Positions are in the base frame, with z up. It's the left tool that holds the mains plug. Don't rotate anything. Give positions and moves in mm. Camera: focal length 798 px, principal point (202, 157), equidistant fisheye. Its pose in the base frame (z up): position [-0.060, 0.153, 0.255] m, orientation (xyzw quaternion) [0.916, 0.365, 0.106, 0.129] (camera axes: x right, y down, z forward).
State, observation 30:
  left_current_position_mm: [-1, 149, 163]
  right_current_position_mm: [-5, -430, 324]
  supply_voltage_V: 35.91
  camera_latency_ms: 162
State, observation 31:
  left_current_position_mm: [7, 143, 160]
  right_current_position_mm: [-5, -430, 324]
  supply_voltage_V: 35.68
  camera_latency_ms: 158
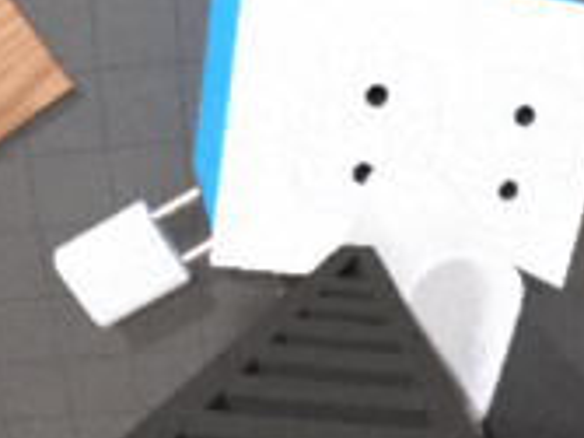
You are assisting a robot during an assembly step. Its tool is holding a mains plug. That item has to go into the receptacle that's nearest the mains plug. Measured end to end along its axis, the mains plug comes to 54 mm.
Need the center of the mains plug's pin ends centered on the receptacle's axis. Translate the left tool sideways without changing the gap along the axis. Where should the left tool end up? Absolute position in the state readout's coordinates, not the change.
[8, 148, 161]
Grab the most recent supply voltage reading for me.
35.68 V
